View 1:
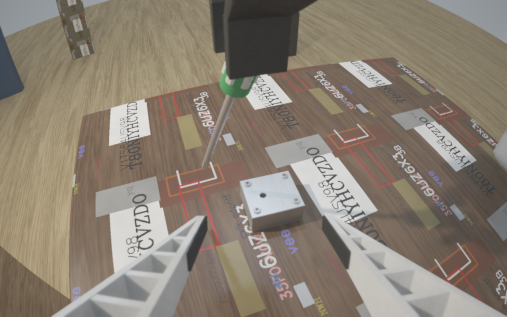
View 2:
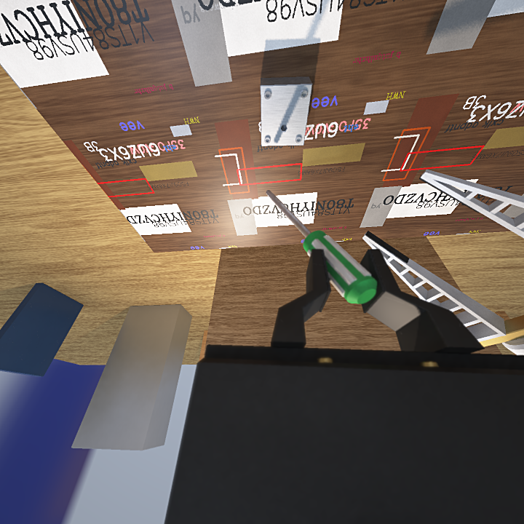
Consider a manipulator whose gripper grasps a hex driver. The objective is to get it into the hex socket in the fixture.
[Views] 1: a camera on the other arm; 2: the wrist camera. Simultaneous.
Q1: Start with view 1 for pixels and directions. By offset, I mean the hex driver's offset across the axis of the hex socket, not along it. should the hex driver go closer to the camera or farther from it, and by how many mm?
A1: closer to the camera, 5.9 mm
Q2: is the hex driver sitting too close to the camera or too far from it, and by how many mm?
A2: too far from the camera, 5.9 mm
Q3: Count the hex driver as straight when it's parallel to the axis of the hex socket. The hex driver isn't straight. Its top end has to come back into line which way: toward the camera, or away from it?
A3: away
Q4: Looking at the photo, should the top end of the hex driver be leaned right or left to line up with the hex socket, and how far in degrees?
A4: Left, 16°
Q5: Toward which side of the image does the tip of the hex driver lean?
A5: Left
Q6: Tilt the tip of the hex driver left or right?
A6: Right
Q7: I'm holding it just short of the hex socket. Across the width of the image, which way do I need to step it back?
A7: To the right.
